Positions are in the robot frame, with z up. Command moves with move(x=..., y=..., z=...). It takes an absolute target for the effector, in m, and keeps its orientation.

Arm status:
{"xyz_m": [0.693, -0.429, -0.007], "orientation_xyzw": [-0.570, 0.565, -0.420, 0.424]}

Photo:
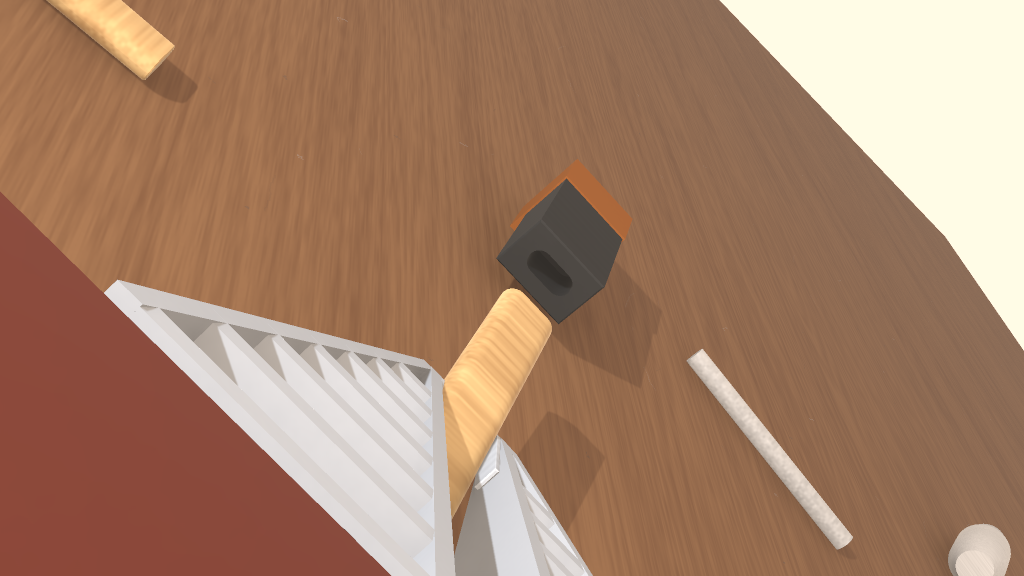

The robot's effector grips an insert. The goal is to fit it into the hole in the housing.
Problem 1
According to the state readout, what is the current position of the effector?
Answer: [0.693, -0.429, -0.007]

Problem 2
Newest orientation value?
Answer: [-0.570, 0.565, -0.420, 0.424]
